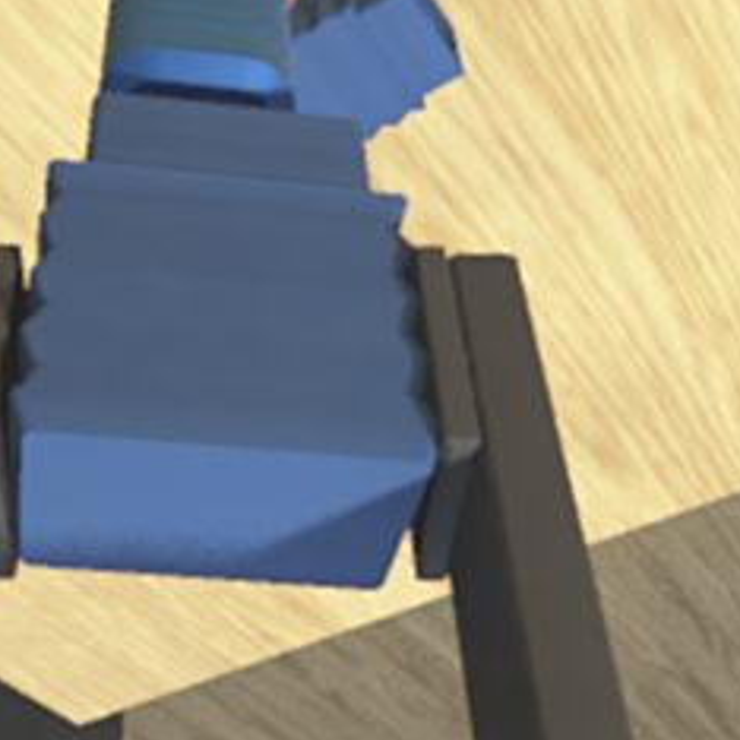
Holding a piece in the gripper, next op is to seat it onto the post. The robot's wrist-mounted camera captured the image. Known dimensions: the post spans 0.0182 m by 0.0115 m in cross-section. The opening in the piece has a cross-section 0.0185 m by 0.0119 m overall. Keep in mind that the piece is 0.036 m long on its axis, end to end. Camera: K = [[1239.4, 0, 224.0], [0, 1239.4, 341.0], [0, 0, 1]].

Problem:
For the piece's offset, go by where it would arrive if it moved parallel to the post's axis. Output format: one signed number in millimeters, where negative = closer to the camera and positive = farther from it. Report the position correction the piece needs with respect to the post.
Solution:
-1
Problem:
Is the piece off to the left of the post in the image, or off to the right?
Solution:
It's off to the right.
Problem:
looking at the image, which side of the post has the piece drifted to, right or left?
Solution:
right
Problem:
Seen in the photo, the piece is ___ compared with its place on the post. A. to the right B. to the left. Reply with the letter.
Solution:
A
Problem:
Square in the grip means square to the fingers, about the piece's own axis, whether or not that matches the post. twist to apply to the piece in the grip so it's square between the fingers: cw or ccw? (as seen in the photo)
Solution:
ccw
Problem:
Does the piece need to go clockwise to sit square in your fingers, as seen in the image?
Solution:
No
